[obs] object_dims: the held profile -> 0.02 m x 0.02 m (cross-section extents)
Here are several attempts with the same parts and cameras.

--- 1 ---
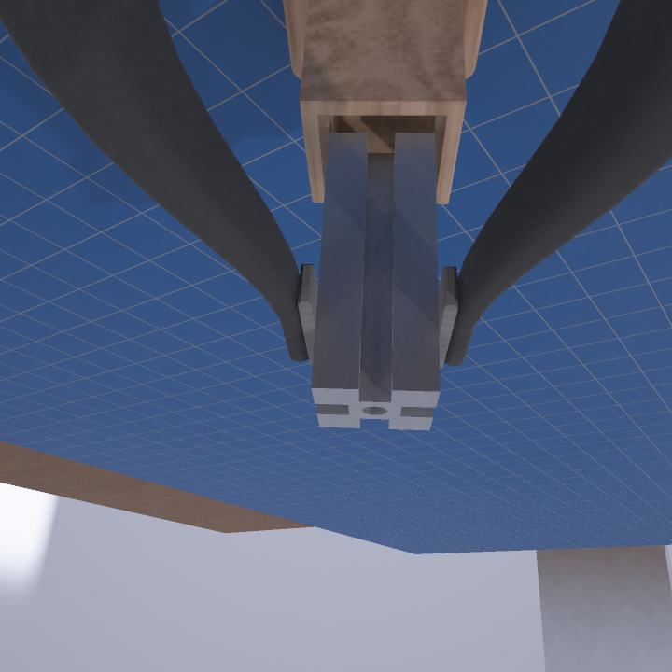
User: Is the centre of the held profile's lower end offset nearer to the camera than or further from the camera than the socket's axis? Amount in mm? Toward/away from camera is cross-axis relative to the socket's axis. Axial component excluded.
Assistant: 0 mm
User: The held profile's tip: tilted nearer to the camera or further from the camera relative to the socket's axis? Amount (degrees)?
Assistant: 0°
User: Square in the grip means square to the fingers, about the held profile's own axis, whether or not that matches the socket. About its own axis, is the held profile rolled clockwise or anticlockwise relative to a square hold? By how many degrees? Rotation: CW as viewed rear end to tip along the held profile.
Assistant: 0°
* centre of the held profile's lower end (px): [380, 167]

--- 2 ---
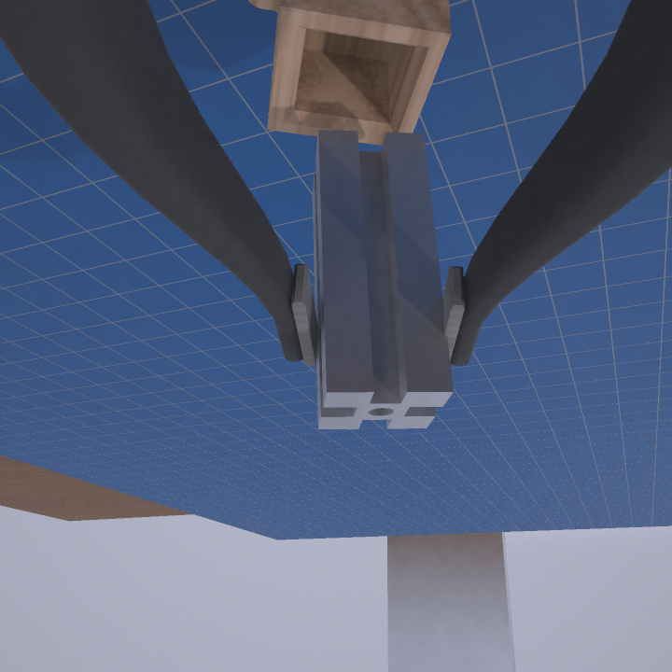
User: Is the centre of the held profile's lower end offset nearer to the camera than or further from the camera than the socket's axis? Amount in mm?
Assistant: 10 mm further
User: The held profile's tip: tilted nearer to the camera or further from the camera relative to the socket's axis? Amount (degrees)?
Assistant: 1° nearer
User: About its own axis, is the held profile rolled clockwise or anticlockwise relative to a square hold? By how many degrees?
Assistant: 8° clockwise
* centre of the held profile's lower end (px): [364, 166]

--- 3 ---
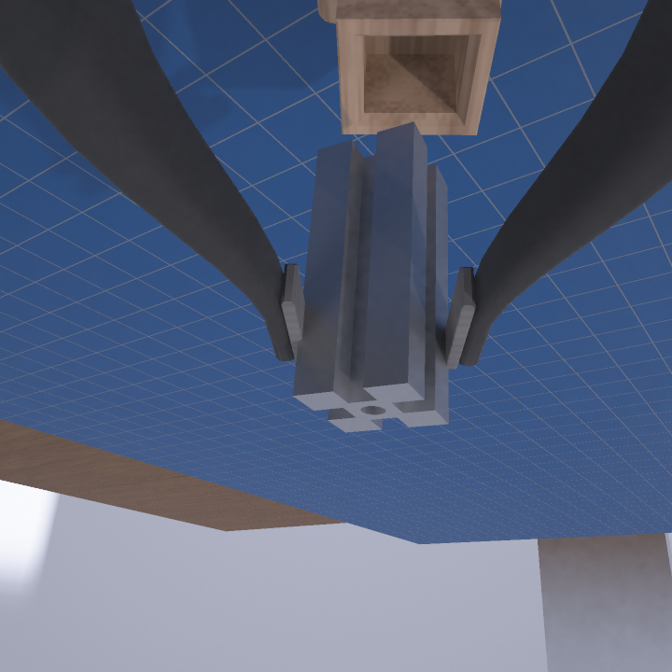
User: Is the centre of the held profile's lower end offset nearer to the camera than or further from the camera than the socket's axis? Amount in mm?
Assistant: 5 mm further
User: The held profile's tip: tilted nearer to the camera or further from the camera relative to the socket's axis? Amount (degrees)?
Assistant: 0°
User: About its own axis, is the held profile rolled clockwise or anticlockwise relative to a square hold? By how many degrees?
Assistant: 24° anticlockwise
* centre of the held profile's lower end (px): [384, 168]

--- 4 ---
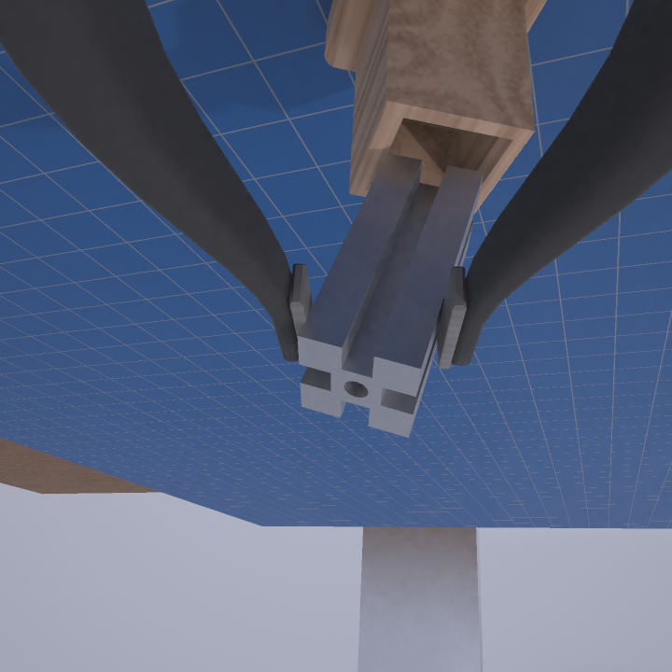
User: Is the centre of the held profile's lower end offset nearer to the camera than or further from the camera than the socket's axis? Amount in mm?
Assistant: 3 mm further
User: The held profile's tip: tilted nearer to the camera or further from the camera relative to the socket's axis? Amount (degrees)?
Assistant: 18° further
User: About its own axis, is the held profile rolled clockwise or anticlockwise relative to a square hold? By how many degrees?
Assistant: 2° clockwise
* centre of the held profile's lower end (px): [429, 202]

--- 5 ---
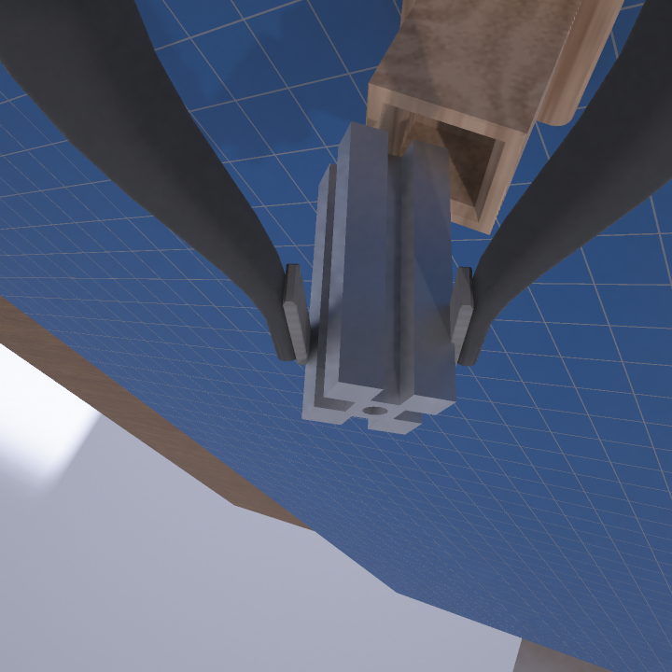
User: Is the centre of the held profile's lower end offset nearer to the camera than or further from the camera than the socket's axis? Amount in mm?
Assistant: 2 mm further
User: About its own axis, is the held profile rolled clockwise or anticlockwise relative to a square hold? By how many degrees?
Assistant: 21° clockwise
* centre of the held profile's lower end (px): [380, 167]

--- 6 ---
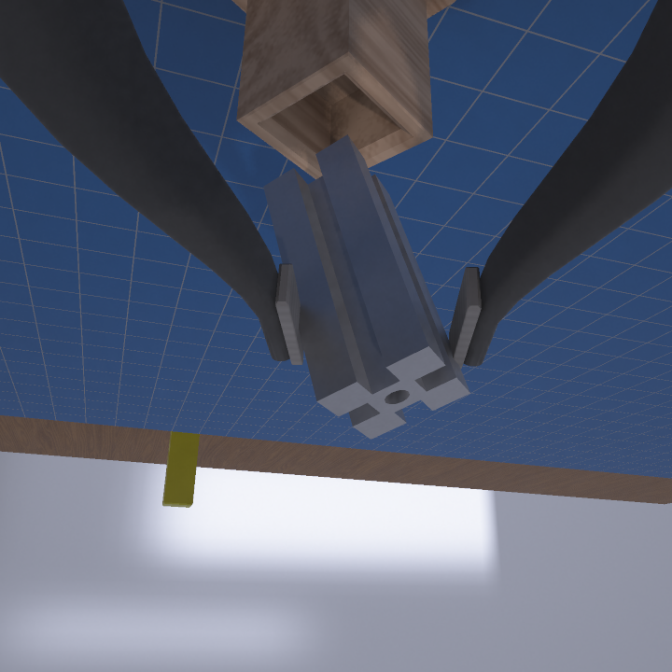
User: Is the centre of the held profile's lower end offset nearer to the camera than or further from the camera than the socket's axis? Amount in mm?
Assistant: 1 mm further
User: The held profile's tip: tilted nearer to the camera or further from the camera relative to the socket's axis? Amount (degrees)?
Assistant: 13° further
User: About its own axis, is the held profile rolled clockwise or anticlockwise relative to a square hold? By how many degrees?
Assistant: 27° anticlockwise
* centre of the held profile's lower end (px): [328, 190]

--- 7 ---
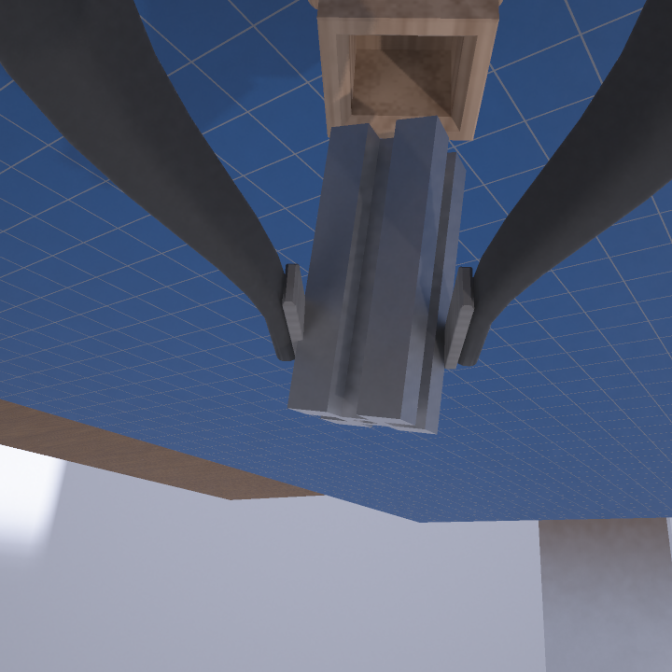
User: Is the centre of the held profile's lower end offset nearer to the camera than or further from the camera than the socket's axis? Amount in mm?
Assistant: 4 mm further
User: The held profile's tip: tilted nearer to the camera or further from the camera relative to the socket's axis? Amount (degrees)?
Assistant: 10° nearer
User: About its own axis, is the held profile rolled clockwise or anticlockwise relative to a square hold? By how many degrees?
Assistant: 22° anticlockwise
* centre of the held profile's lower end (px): [401, 149]

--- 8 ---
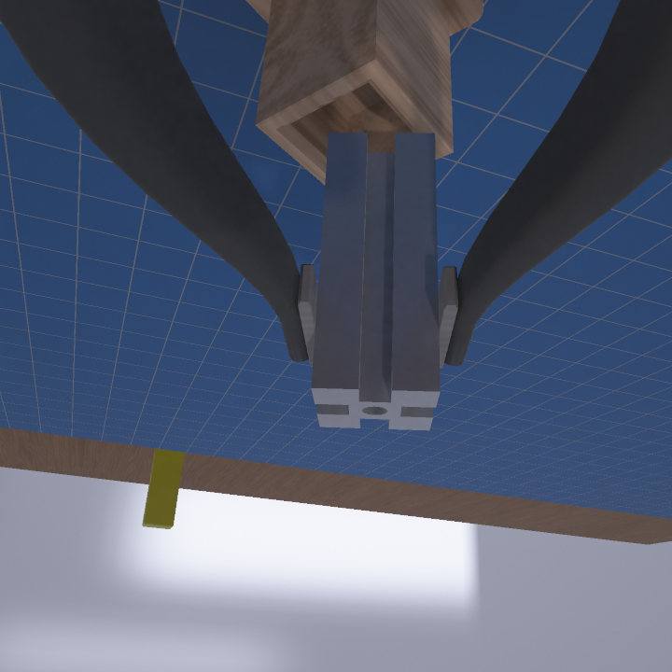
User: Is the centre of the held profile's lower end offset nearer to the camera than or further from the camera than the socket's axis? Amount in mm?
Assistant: 4 mm nearer
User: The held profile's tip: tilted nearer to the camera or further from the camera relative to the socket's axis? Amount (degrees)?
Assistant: 0°
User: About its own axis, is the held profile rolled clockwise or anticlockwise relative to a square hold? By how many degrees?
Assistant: 0°
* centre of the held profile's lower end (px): [380, 167]
